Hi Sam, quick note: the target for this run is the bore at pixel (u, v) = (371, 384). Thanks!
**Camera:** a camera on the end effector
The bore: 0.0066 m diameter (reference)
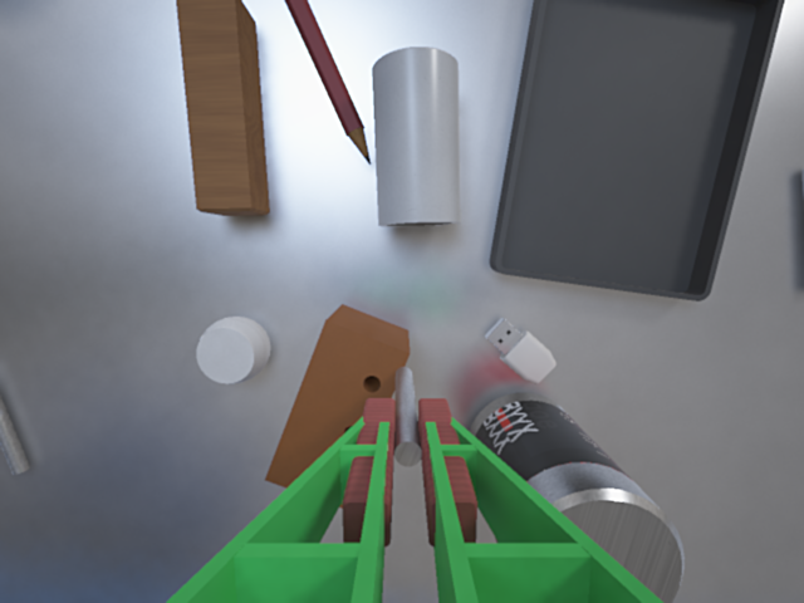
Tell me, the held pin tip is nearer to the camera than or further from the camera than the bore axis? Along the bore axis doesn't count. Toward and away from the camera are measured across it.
Nearer

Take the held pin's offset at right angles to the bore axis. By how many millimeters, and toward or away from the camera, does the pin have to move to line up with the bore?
5 mm away from the camera.

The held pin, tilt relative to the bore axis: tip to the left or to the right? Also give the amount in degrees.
Left, 1°

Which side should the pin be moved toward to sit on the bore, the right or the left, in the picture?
left

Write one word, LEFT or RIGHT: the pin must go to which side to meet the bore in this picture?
LEFT
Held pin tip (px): (403, 374)
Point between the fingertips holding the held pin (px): (406, 413)
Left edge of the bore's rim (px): (363, 383)
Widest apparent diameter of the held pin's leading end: 17 px
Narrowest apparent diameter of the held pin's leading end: 16 px
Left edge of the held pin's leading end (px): (395, 374)
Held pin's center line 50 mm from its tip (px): (407, 443)
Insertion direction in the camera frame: [0.00, -0.14, 0.99]
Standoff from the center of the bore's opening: 0 mm
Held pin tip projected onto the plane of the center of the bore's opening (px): (403, 374)
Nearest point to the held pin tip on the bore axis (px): (371, 384)
